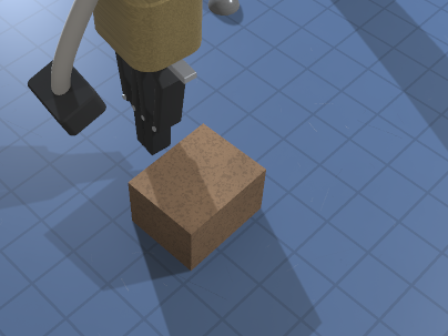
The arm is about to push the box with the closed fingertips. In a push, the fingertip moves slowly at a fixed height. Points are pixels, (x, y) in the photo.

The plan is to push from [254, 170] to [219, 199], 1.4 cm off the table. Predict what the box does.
It slides, and turns clockwise by about 10° (seen from above).
